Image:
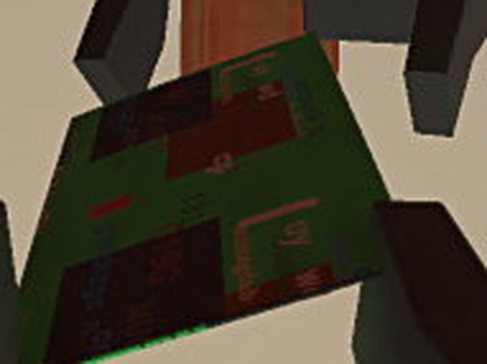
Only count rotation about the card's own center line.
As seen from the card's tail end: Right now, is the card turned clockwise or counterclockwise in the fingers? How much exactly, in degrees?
21 deg counterclockwise
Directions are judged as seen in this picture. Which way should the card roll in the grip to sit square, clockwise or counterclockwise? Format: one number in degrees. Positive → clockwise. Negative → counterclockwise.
21
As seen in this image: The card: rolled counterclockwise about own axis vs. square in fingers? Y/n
yes
